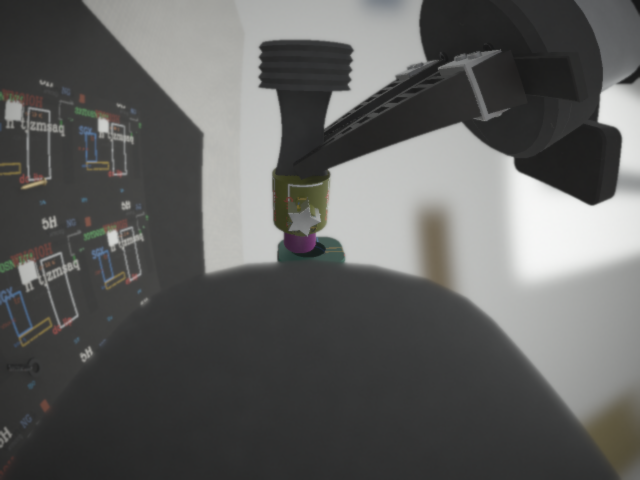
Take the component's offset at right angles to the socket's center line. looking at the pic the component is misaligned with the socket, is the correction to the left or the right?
to the right
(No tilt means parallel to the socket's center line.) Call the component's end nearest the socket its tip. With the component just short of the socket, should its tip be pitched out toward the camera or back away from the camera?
Out toward the camera
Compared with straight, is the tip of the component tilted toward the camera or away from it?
The tip is tilted 8° away from the camera.
